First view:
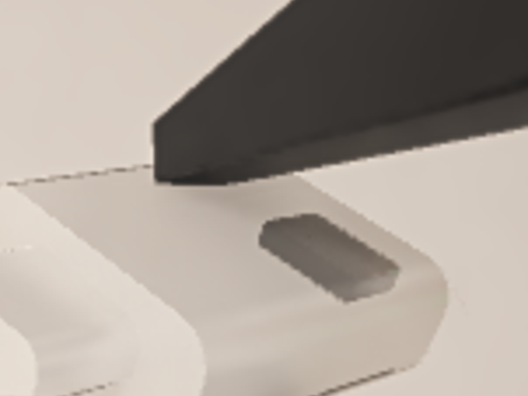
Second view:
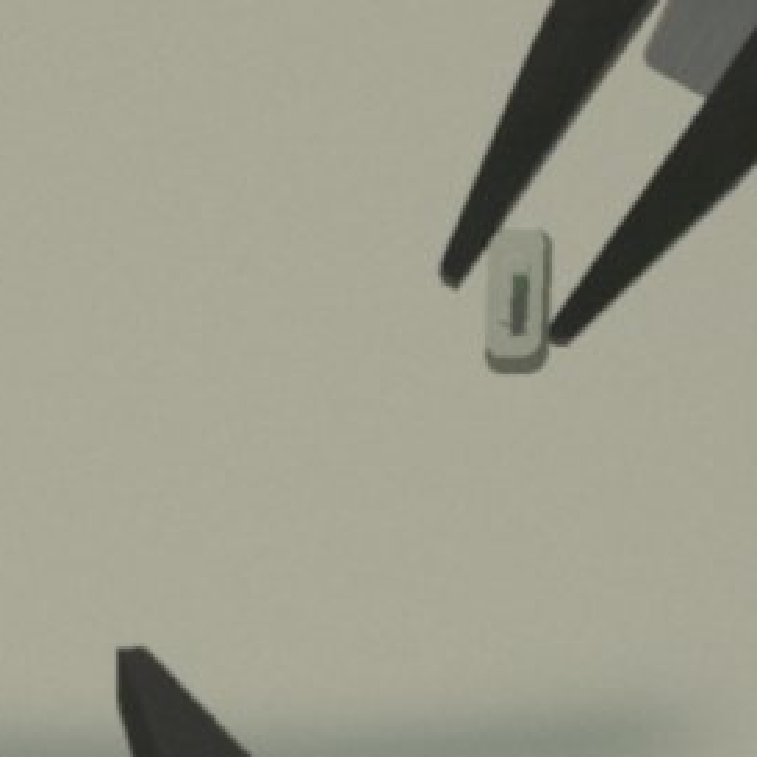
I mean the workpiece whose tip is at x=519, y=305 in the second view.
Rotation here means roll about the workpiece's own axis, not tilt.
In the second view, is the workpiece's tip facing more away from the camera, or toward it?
toward

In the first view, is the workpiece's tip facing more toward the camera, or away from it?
away

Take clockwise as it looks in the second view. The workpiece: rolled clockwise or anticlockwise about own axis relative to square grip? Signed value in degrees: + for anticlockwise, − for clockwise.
+32

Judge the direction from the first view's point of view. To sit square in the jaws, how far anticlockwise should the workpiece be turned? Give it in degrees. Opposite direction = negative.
+32
